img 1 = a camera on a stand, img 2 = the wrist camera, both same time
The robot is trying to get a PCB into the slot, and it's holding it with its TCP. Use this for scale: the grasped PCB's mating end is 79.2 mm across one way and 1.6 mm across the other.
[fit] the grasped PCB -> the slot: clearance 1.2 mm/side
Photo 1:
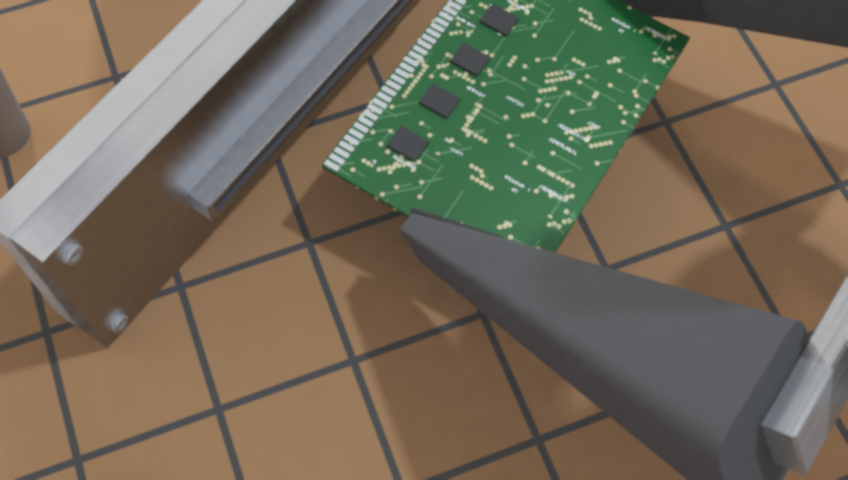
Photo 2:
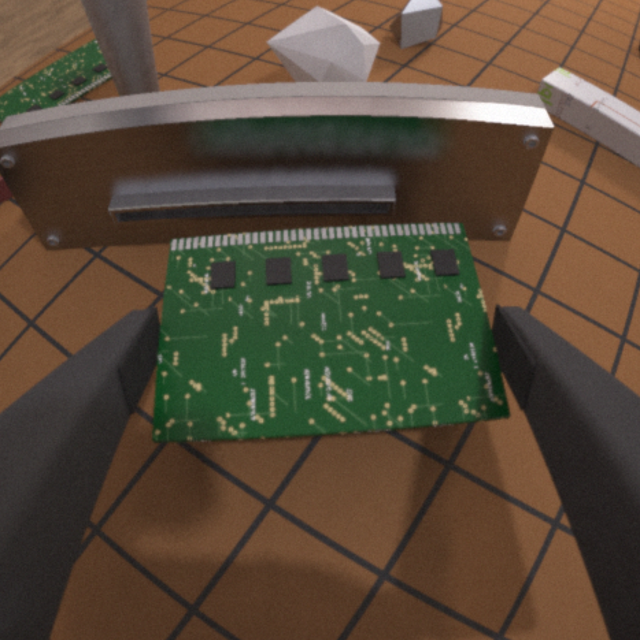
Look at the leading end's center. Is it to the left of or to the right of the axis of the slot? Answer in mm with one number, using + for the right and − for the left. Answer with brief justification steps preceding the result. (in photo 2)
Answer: Leading end at [317, 229], slot at [247, 210]
Gap along the axis ≈ 11.9 mm
Pushed straight in, it lands at [317, 198]
Its miss has a component of 69.6 px to the right
Scale that way ≈ 3.53 px/mm
Offset = 69.6 / 3.53 = 19.7 mm
So: +19.7

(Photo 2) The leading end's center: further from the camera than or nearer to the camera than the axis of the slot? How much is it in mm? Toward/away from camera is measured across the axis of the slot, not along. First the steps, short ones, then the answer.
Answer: Photo 2: leading end at [317, 229], slot at [247, 210]
Photo 1: leading end at [413, 46], slot at [324, 88]
Let g be the gap along the axis, d the offset away from photo 2's camera, and s the offset to the right in photo 2
s ≈ 19.7 mm
In photo 2 it looks 2.7 mm out along the axis: 0.72 g + 0.69 d - 0.06 s = 2.7
In photo 1 it looks 13.0 mm out along the axis: 0.92 g + 0.33 d + 0.22 s = 13.0
Solving: g = 11.8 mm, d = -6.7 mm
So: 6.7 mm nearer

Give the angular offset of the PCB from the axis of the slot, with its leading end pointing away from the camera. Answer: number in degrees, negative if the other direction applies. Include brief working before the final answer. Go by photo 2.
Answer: Leading end at [317, 229]
50 mm back along its center line: [331, 407]
If it were straight, that would be at [317, 405]
The difference has a component of 3.0 px further from the camera
At about 1.86 px/mm, that's 3.0 / 1.86 = 1.6 mm
Its tail end leans asin(1.6 / 50) = 2° that way, so its leading end points nearer to the camera
So: -2

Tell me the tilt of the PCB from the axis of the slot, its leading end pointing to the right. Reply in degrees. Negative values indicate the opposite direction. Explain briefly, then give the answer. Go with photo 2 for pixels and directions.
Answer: Leading end at [317, 229]
50 mm back along its center line: [331, 407]
If it were straight, that would be at [317, 405]
The difference has a component of 15.5 px to the right
At about 4.63 px/mm, that's 15.5 / 4.63 = 3.3 mm
Its tail end leans asin(3.3 / 50) = 4° that way, so its leading end points to the left
So: -4

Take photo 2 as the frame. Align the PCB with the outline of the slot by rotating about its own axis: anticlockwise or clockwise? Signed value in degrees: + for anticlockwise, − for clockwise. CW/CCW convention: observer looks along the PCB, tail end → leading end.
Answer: 0
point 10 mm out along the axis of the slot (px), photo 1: [357, 109]
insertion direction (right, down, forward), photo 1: [-0.81, -0.52, 0.26]
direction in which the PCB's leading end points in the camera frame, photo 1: [-0.85, -0.49, 0.20]
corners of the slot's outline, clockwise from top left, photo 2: [114, 213], [389, 203], [388, 213], [118, 221]
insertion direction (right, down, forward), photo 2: [-0.01, -0.86, 0.51]
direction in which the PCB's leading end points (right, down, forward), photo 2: [-0.07, -0.88, 0.47]
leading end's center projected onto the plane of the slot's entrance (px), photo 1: [374, 23]
